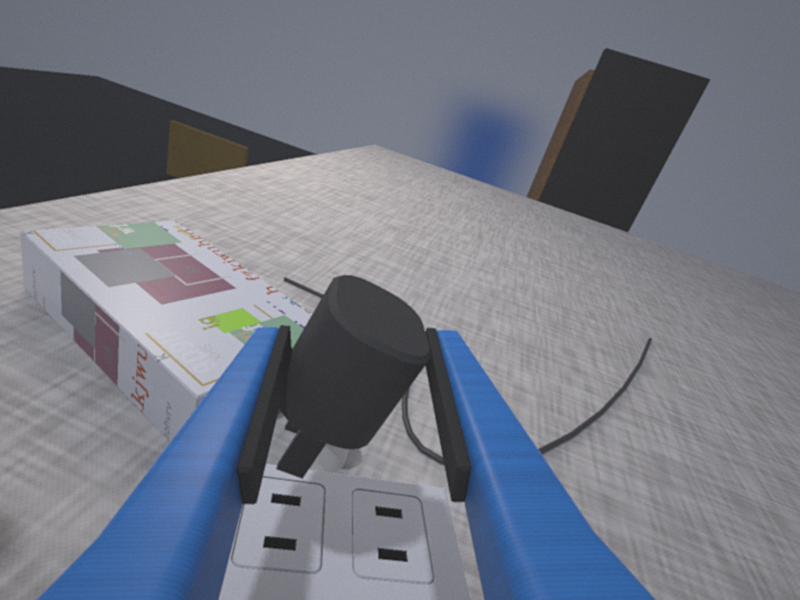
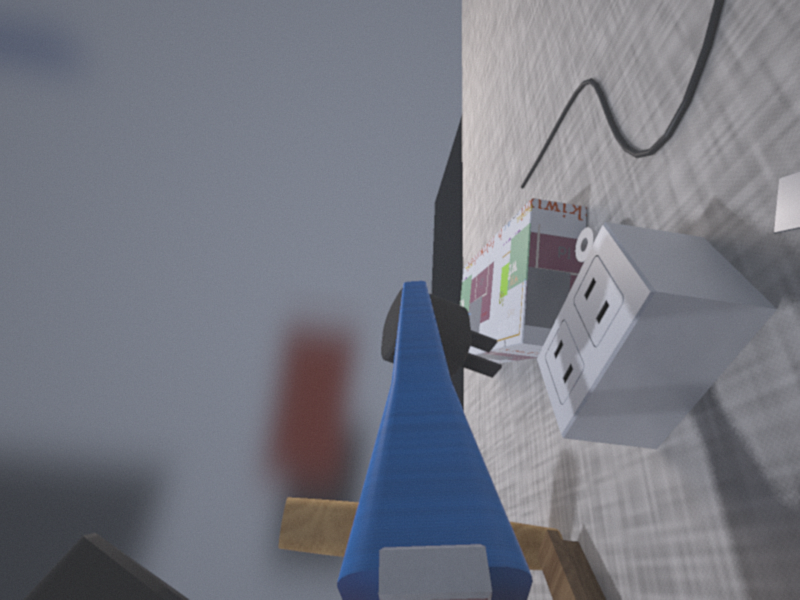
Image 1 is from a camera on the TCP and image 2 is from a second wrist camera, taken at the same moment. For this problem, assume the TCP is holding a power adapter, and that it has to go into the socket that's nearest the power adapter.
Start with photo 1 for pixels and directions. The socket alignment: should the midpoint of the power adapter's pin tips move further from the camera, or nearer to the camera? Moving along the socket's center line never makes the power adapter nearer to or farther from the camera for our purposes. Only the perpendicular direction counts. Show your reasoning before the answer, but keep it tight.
Photo 1: tip at x=292, y=451, socket at x=283, y=520
Photo 2: tip at x=495, y=358, socket at x=563, y=361
Let g be the gap along the axis, d the offset away from photo 1's camera, and s the offset to the right in photo 1
s ≈ -2.1 mm
In photo 1 it looks 14.3 mm out along the axis: 0.61 g + 0.79 d + 0.01 s = 14.3
In photo 2 it looks 23.1 mm out along the axis: 0.9 g + 0.29 d - 0.32 s = 23.1
Solving: g = 25.4 mm, d = -1.5 mm
Answer: further

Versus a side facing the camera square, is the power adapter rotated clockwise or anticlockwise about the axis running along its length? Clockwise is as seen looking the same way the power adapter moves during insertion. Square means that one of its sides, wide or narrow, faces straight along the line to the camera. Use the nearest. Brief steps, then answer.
Across its tip, its midline runs from x=280, y=446 to x=305, y=456
Square to the camera, that would run from x=281, y=444 to x=304, y=459
So it's rolled about 17° anticlockwise
Answer: anticlockwise

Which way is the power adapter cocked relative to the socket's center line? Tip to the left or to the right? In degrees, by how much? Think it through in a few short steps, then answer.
Tip at x=292, y=451
30 mm back along its center line: x=355, y=354
If it were straight, that would be at x=320, y=345
The difference has a component of 36.7 px to the right
At about 4.87 px/mm, that's 36.7 / 4.87 = 7.5 mm
Its back end leans asin(7.5 / 30) = 14° that way, so its tip points to the left
Answer: 14° left

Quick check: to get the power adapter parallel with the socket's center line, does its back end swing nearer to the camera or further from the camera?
nearer

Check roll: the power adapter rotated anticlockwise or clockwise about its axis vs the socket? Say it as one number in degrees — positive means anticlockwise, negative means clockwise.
-2

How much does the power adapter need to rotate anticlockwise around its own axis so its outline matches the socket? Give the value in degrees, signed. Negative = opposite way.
2
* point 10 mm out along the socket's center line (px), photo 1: x=290, y=494
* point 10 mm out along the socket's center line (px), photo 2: x=537, y=357
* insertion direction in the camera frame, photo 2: [0.99, 0.14, 0.08]
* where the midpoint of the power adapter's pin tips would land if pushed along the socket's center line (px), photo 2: x=561, y=367
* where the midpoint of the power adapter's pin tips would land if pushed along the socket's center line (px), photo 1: x=274, y=523

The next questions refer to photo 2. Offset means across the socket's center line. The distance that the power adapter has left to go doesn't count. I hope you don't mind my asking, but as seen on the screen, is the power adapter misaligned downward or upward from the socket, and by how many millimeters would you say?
Downward, 2.3 mm

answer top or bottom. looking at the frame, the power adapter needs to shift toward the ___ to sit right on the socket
top
